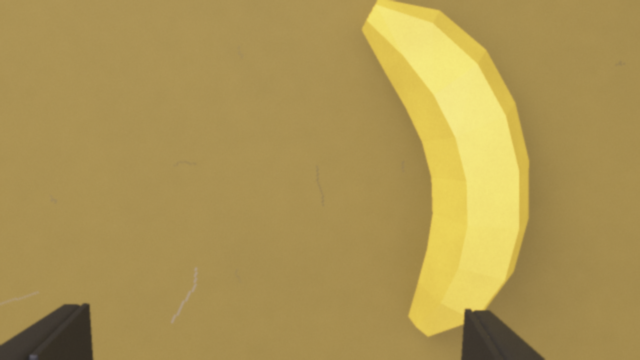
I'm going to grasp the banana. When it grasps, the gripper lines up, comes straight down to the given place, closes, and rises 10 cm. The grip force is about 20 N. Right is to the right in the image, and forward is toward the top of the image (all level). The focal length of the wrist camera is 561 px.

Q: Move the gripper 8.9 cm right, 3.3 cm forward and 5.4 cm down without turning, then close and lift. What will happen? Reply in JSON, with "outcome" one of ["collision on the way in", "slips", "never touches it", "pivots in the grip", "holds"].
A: {"outcome": "holds"}
